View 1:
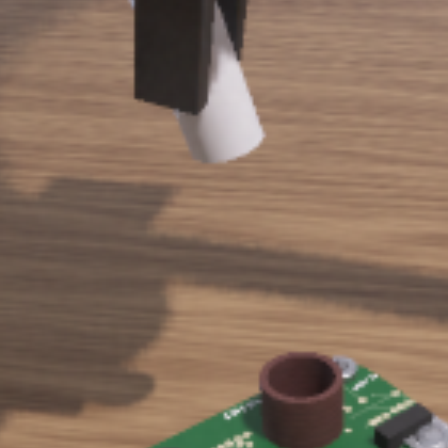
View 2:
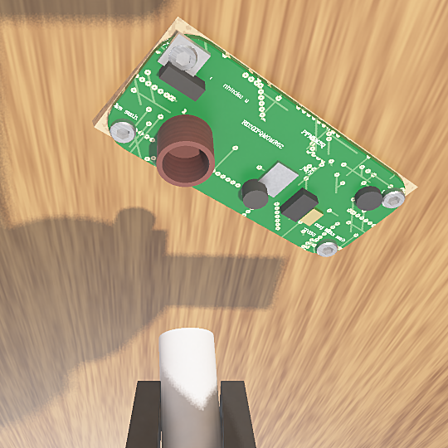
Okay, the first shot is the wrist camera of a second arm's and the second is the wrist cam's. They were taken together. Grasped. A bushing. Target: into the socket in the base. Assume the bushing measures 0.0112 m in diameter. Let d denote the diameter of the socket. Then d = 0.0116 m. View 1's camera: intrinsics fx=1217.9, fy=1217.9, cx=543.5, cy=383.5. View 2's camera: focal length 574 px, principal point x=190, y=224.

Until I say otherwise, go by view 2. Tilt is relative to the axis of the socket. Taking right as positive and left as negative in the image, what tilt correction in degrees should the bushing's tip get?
2°

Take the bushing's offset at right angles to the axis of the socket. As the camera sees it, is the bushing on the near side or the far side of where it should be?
the far side

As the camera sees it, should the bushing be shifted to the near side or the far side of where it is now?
the near side

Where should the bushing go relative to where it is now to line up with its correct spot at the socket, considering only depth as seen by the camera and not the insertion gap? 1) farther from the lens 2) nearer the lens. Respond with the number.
2

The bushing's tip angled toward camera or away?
toward

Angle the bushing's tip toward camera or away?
away
